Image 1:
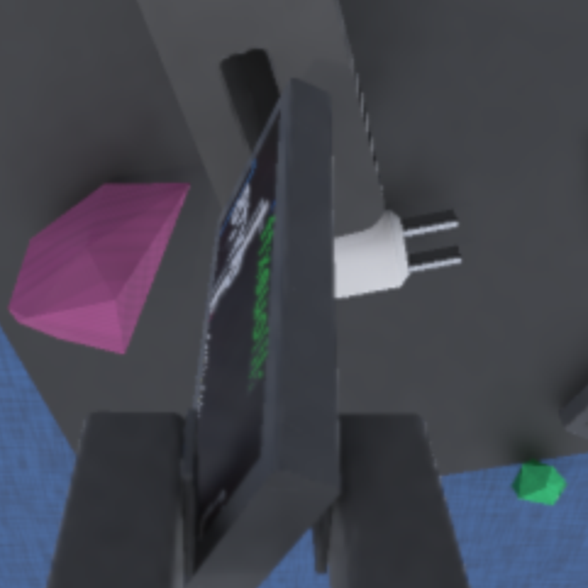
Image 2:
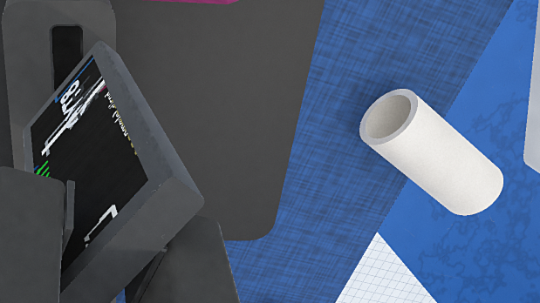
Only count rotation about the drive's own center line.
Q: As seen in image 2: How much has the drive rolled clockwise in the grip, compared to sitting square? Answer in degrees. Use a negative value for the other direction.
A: 22
